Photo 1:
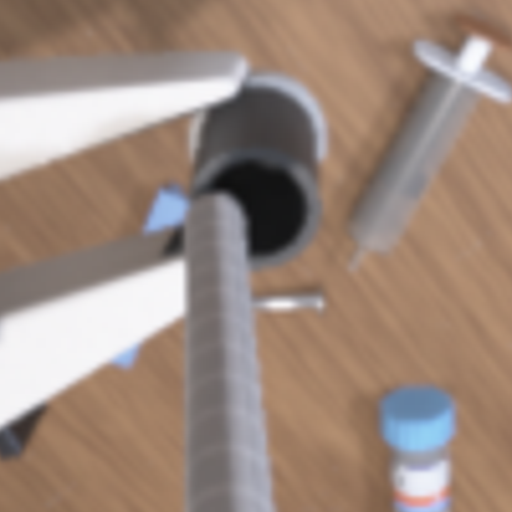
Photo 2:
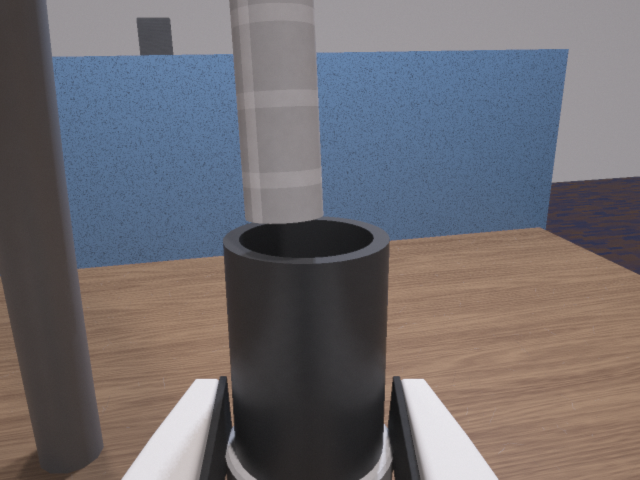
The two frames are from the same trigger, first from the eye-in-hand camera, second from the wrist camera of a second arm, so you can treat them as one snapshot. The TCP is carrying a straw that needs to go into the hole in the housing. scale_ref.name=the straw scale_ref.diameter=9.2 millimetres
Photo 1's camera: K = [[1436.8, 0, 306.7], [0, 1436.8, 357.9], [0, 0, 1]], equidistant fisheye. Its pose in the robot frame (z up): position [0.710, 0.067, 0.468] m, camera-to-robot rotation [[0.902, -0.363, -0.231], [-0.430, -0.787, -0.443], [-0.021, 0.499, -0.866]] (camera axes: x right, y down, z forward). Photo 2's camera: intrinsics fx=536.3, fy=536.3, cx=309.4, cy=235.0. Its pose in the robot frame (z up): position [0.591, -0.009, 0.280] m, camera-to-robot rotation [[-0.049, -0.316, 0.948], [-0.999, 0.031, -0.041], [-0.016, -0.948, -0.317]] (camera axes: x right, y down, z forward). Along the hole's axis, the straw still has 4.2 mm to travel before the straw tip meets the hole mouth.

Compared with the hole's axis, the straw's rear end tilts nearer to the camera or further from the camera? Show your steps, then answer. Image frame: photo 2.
Tip at [284, 216]
20 mm back along its center line: [273, 37]
If it were straight, that would be at [279, 35]
The difference has a component of 1.2 px further from the camera
At about 0.73 px/mm, that's 1.2 / 0.73 = 1.6 mm
Its rear end leans asin(1.6 / 20) = 5° that way, so its tip points nearer to the camera
=> Further
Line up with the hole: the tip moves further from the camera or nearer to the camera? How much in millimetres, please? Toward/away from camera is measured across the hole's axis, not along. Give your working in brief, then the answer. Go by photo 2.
Photo 2: tip at [284, 216], hole at [306, 236]
Photo 1: tip at [213, 220], hole at [254, 209]
Let g be the gap along the axis, d the offset away from photo 2's camera, and s the offset to the right in photo 2
s ≈ -2.7 mm
In photo 2 it looks 2.4 mm out along the axis: 0.96 g + 0.28 d + 0.01 s = 2.4
In photo 1 it looks -6.4 mm across the axis (right is positive): 0.88 d + 0.47 s = -6.4
Solving: g = 4.2 mm, d = -5.8 mm
=> 5.8 mm further
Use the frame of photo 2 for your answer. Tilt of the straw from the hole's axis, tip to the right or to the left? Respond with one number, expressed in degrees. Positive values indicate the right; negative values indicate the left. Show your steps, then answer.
Tip at [284, 216]
20 mm back along its center line: [273, 37]
If it were straight, that would be at [279, 35]
The difference has a component of 6.3 px to the left
At about 9.19 px/mm, that's 6.3 / 9.19 = 0.7 mm
Its rear end leans asin(0.7 / 20) = 2° that way, so its tip points to the right
=> 2
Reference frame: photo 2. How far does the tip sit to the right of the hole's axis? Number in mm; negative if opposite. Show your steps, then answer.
Tip at [284, 216], hole at [306, 236]
Gap along the axis ≈ 4.2 mm
Pushed straight in, it lands at [285, 250]
Its miss has a component of 21.2 px to the left
Scale that way ≈ 7.98 px/mm
Offset = 21.2 / 7.98 = 2.7 mm
=> -2.7
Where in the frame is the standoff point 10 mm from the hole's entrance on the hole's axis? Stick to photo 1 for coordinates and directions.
[253, 235]
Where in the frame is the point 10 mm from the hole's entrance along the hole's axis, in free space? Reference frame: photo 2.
[305, 160]
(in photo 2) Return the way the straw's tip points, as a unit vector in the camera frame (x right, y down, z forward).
[0.05, 0.98, 0.20]
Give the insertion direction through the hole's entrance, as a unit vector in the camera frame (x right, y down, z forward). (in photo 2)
[0.01, 0.96, 0.28]
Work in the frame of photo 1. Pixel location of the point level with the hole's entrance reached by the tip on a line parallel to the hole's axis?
[214, 210]
